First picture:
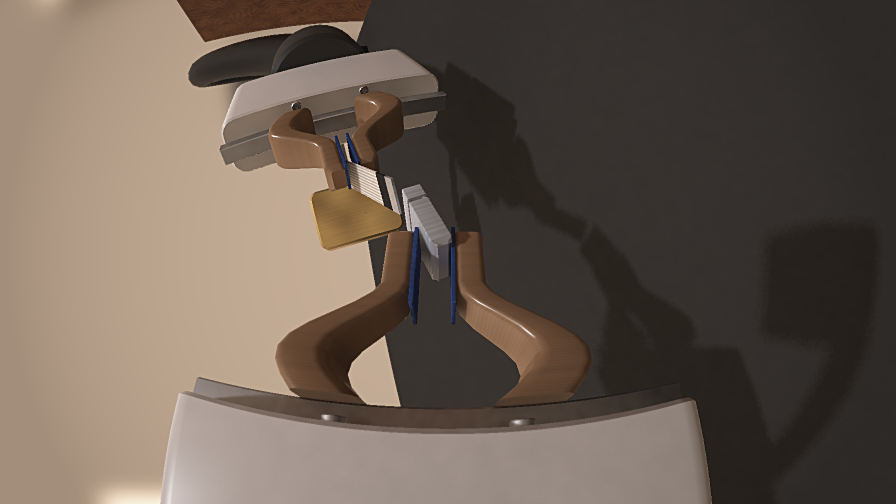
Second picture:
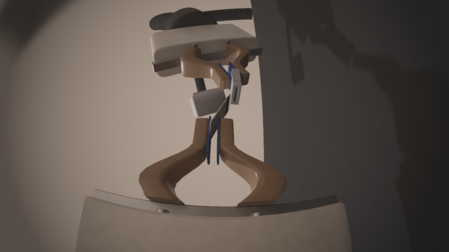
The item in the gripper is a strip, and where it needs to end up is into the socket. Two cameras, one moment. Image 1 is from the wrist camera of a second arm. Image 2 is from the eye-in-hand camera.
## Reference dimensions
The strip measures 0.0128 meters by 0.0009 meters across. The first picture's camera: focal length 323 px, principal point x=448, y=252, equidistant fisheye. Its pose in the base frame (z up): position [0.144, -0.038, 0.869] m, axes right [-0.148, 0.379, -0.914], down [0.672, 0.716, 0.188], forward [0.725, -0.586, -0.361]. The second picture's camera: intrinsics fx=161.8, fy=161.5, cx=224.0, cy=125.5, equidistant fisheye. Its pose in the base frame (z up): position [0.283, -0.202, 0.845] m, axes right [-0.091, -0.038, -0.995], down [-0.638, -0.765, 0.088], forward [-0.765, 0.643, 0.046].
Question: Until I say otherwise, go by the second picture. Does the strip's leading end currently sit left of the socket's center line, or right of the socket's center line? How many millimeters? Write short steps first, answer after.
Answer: Tip at x=229, y=101, socket at x=235, y=95
Gap along the axis ≈ 2.8 mm
Pushed straight in, it lands at x=229, y=99
Its miss has a component of 6.9 px left
Scale that way ≈ 1.39 px/mm
Offset = 6.9 / 1.39 = 5.0 mm
Answer: left, 5.0 mm

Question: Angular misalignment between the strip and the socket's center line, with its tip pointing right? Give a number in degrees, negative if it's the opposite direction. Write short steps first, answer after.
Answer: Tip at x=229, y=101
30 mm back along its center line: x=215, y=123
If it were straight, that would be at x=230, y=135
The difference has a component of 13.2 px left
At about 1.74 px/mm, that's 13.2 / 1.74 = 7.6 mm
Its tail end leans asin(7.6 / 30) = 15° that way, so its tip points right
Answer: 15

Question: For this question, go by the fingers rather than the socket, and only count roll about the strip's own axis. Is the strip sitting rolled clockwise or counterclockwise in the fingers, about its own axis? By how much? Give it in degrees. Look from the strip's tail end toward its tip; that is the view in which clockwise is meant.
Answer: clockwise, 4°

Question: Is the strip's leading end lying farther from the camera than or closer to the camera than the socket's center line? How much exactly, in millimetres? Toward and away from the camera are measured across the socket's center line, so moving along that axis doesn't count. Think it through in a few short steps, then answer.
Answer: The second picture: tip at x=229, y=101, socket at x=235, y=95
The first picture: tip at x=396, y=196, socket at x=413, y=208
Let g be the gap along the axis, d the offset away from the second picture's camera, and s the offset to the right in the second picture
s ≈ -5.0 mm
In the second picture it looks 4.4 mm out along the axis: 0.63 g + 0.77 d + 0.03 s = 4.4
In the first picture it looks -2.9 mm across the axis (right is positive): 0.42 d + 0.91 s = -2.9
Solving: g = 2.4 mm, d = 3.9 mm
Answer: farther, 3.9 mm

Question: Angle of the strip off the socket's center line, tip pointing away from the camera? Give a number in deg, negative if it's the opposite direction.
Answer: 19

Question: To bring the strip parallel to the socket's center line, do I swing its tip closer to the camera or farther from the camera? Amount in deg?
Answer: closer, 19°

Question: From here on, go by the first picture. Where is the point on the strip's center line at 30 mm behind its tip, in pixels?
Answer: x=355, y=177

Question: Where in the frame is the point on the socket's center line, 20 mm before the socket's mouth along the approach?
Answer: x=394, y=174

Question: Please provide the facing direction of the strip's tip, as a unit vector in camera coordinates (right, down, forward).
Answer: [0.65, 0.38, -0.66]

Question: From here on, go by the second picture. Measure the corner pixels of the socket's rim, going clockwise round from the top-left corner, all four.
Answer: x=235, y=87, x=238, y=87, x=236, y=102, x=233, y=102

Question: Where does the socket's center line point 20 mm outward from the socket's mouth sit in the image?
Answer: x=237, y=115

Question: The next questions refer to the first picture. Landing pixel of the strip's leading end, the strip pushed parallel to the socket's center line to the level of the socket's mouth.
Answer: x=399, y=202

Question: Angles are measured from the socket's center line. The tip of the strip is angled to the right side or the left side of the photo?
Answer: It is angled to the right side.

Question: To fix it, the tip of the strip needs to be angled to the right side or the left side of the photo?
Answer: It needs to be angled to the left side.
